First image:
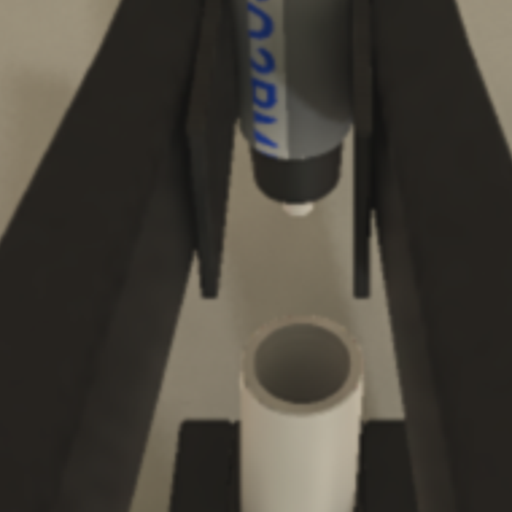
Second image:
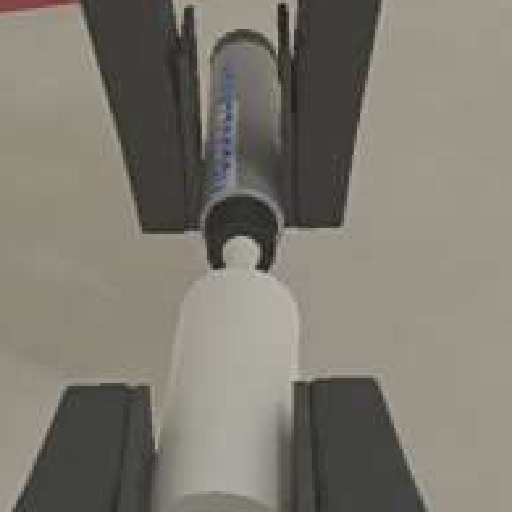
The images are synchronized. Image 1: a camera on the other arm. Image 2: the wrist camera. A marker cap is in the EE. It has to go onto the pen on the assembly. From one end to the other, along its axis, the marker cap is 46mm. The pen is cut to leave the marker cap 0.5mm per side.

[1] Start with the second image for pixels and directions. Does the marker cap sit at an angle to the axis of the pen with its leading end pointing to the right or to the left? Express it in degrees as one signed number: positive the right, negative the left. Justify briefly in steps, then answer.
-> Leading end at (239, 318)
30 mm back along its center line: (226, 456)
If it were straight, that would be at (237, 456)
The difference has a component of 10.4 px to the left
At about 8.63 px/mm, that's 10.4 / 8.63 = 1.2 mm
Its back end leans asin(1.2 / 30) = 2° that way, so its leading end points to the right
Answer: 2
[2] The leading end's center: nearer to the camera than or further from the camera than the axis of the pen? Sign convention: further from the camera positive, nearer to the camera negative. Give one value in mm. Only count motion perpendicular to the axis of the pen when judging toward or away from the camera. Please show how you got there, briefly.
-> The second image: leading end at (239, 318), pen at (240, 271)
The first image: leading end at (302, 362), pen at (298, 205)
Let g be the gap along the axis, d the offset away from the second image's camera, and s the offset to the right in the second image
s ≈ -0.1 mm
In the second image it looks 6.3 mm out along the axis: 0.5 g + 0.86 d = 6.3
In the first image it looks 19.9 mm out along the axis: 0.7 g - 0.71 d = 19.9
Solving: g = 22.6 mm, d = -5.8 mm
Answer: -5.8
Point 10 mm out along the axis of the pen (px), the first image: (299, 261)
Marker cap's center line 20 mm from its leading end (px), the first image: (299, 457)
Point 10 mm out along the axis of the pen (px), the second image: (240, 306)
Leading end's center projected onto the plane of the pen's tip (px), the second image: (240, 237)
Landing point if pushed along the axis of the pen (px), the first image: (298, 240)
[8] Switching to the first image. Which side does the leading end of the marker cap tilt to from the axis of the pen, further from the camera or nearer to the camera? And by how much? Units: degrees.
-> 0°
